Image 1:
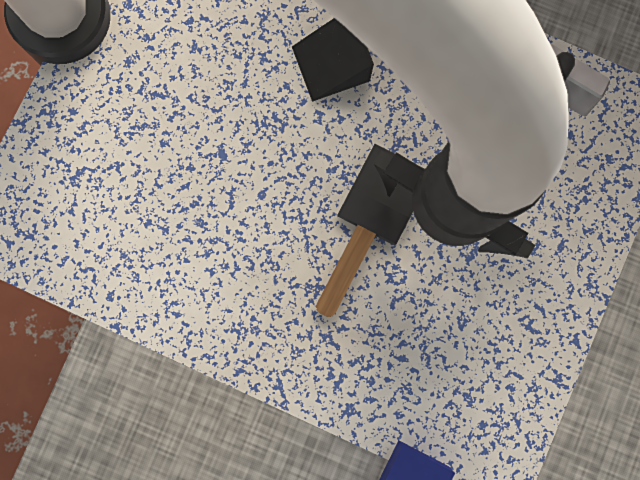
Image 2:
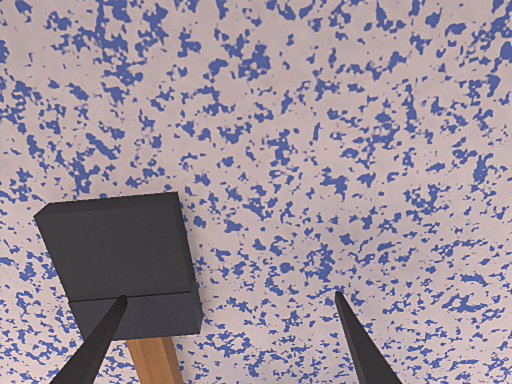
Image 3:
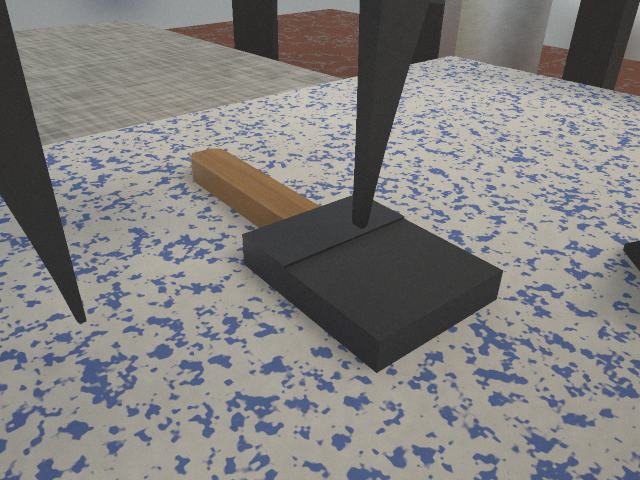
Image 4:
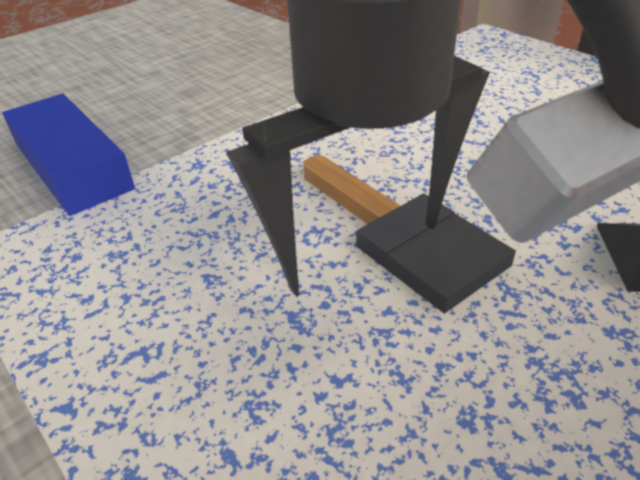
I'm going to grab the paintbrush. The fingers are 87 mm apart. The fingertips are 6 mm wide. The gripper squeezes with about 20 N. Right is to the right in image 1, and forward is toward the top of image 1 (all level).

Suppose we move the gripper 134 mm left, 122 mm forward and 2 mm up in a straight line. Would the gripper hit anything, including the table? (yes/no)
no
